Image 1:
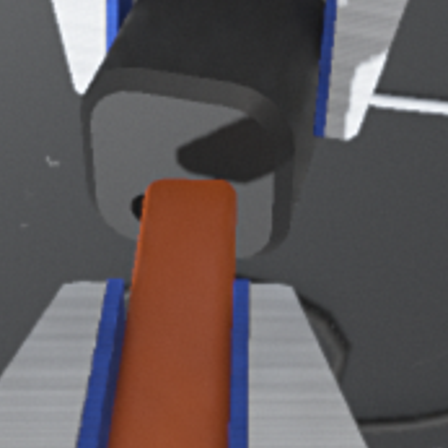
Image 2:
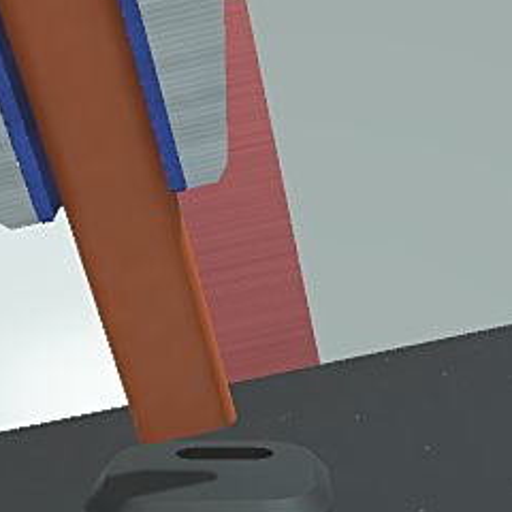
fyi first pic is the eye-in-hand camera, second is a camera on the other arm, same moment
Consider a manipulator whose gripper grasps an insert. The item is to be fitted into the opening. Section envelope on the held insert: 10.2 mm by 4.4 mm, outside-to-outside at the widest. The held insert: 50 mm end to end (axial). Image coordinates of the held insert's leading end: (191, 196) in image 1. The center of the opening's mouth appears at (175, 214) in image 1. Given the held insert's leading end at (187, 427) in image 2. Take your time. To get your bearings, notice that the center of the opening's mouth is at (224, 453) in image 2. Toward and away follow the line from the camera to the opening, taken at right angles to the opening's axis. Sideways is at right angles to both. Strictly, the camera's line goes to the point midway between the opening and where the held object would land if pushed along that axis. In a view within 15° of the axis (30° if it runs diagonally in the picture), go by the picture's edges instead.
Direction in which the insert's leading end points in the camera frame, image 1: [-0.03, -0.53, 0.85]
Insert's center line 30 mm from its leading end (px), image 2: (95, 118)
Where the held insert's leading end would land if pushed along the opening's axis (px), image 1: (202, 169)
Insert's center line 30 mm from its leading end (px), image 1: (176, 366)

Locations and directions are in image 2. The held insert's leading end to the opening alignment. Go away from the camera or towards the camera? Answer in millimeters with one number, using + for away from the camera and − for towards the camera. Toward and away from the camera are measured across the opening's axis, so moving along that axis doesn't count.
7.3
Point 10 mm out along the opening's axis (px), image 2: (222, 362)

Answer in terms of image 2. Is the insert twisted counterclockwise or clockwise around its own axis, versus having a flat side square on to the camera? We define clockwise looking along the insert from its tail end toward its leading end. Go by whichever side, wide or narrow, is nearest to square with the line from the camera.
Clockwise
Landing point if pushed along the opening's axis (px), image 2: (189, 472)

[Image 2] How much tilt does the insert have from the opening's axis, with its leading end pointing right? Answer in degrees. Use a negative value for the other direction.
13

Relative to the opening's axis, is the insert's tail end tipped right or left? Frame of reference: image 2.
Left
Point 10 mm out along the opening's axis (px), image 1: (150, 272)

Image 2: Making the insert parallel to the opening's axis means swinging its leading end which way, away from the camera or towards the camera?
Towards

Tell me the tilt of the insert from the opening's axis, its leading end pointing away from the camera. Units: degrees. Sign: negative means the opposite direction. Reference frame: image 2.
10
